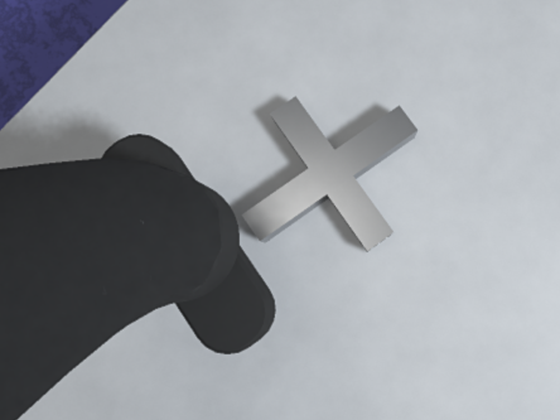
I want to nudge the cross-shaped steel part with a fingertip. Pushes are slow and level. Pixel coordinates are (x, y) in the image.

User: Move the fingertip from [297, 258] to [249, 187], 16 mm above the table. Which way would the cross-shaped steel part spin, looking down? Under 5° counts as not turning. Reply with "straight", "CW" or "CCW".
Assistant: CW
